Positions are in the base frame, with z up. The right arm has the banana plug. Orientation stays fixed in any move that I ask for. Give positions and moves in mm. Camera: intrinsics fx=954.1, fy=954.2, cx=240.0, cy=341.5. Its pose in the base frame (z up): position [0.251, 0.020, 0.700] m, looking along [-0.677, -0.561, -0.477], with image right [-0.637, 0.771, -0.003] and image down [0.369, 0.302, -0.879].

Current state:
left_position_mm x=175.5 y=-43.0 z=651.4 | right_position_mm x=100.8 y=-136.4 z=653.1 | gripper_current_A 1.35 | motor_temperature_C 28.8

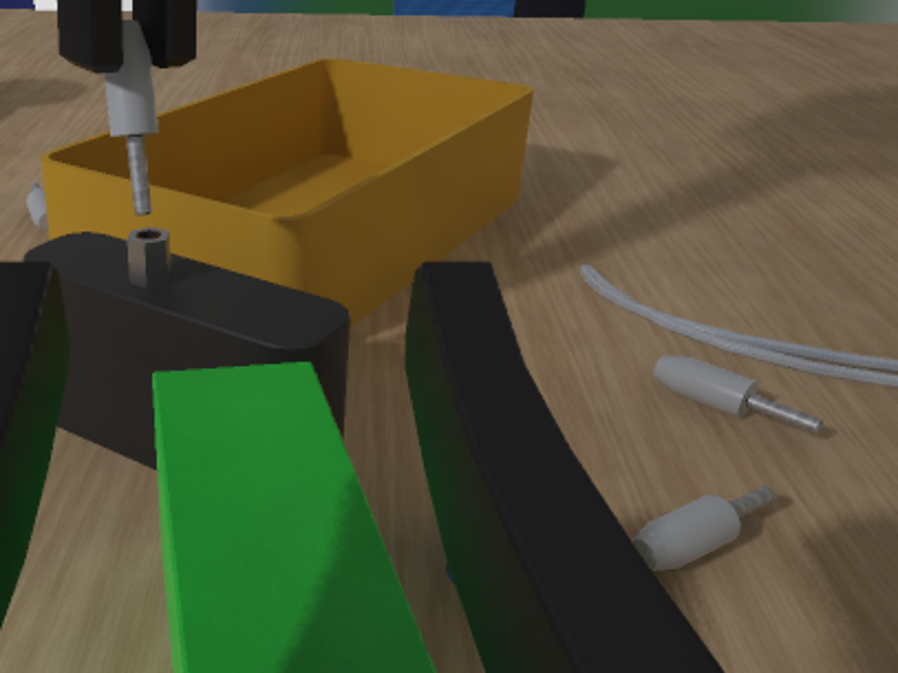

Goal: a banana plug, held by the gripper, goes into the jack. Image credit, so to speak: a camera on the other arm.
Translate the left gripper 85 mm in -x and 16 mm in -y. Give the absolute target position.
x=90.5 y=-59.0 z=651.4
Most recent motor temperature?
28.8 C
